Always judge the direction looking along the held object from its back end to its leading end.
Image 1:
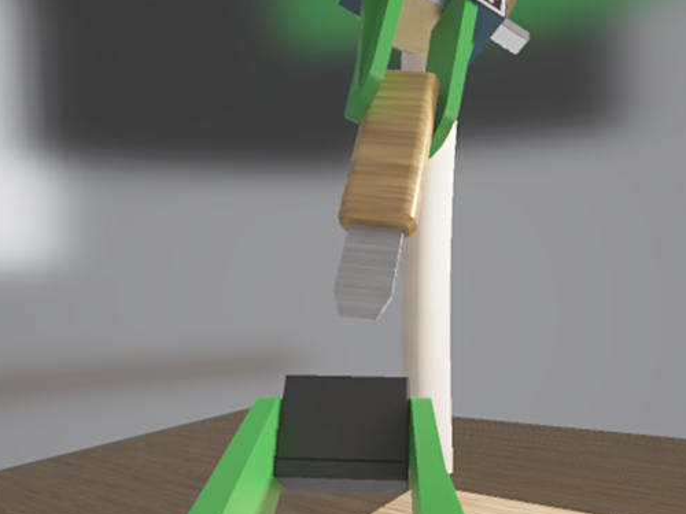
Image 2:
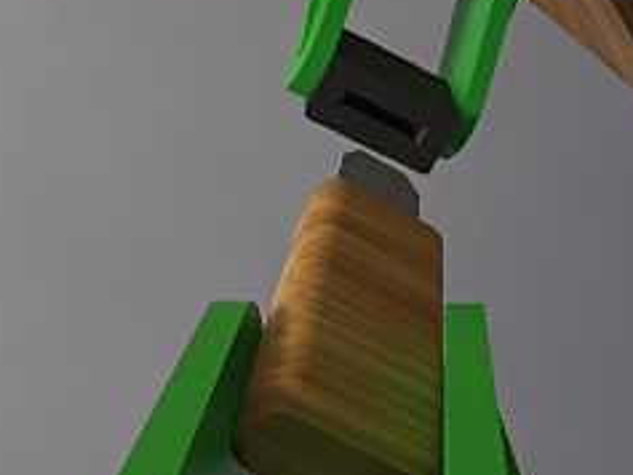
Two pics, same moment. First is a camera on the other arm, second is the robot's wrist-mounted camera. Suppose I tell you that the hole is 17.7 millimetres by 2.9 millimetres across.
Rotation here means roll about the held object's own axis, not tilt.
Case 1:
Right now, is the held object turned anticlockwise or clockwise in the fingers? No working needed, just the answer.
clockwise
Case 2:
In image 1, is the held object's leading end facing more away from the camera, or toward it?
toward
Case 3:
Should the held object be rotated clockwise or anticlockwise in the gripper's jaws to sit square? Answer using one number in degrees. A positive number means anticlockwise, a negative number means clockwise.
30.3
